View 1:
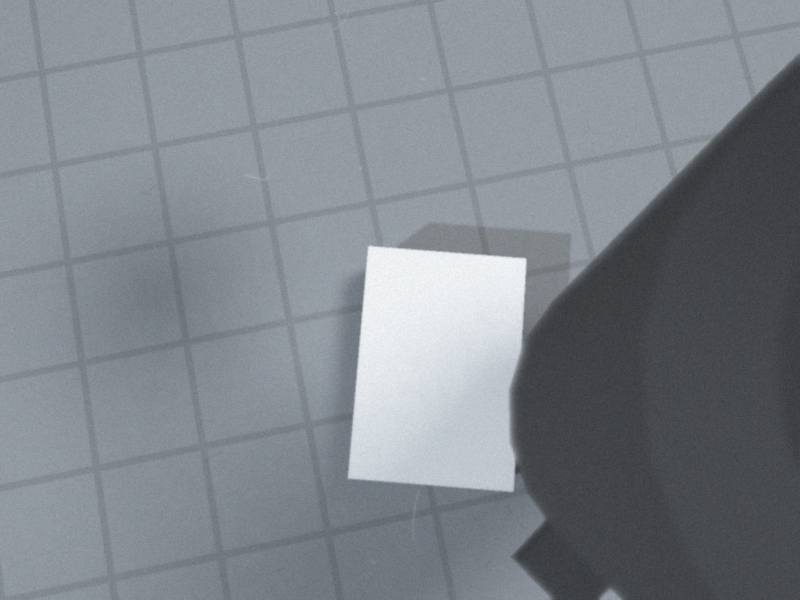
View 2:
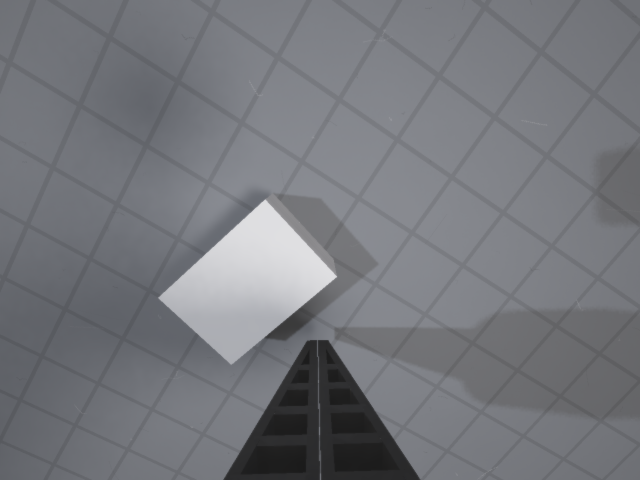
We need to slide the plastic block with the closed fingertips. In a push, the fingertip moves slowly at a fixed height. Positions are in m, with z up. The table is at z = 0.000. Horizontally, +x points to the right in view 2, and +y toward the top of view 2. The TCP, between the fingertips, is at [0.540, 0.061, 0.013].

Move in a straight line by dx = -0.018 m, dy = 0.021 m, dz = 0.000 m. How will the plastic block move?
It slides along with almost no turn.

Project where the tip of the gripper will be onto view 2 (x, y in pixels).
[271, 297]

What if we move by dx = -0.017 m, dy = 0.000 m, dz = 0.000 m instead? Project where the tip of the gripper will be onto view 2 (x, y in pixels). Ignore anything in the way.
[275, 346]

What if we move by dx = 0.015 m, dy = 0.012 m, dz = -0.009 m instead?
[352, 309]

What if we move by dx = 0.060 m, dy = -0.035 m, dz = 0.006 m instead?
[464, 428]

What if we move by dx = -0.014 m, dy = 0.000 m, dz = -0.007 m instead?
[284, 338]
